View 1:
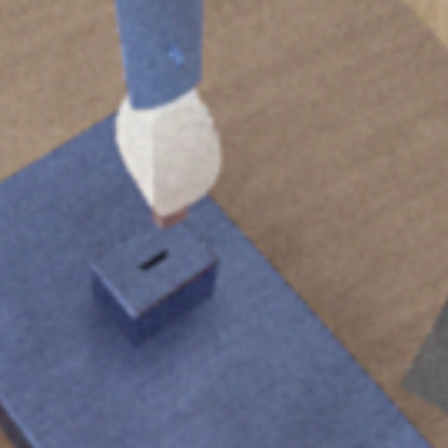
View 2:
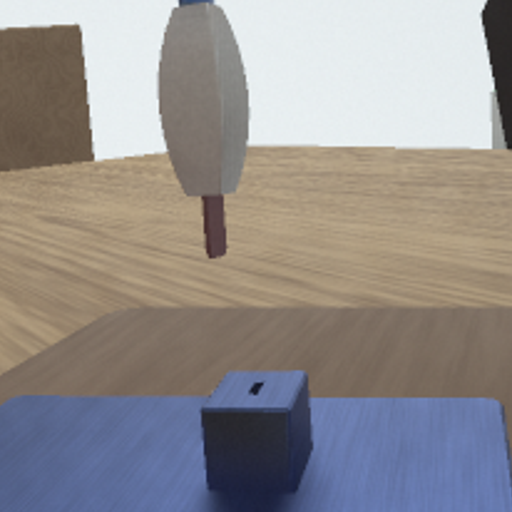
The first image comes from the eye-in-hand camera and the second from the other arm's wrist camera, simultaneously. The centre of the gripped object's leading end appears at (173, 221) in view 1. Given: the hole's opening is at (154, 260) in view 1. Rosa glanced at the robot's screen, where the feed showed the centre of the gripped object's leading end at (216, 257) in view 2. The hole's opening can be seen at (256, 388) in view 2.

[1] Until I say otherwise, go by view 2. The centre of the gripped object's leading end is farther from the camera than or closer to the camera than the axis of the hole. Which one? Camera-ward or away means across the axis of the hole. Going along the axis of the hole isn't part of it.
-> Farther

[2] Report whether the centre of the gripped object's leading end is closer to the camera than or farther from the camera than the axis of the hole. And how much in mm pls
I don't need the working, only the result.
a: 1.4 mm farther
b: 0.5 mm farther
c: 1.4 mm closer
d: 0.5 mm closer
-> a

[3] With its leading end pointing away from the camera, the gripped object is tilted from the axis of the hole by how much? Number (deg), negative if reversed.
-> -5.0

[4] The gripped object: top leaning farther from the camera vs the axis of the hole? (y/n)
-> Yes

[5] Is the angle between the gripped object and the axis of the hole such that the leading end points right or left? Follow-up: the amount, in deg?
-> Left, 0.5 degrees
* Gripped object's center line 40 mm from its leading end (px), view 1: (164, 57)
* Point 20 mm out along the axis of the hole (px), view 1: (158, 191)
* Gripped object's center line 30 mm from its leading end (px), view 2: (199, 31)
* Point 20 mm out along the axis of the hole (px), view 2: (244, 241)
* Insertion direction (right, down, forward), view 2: [0.09, 0.99, 0.14]
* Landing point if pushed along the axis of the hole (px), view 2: (227, 387)
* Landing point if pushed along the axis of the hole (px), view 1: (168, 282)
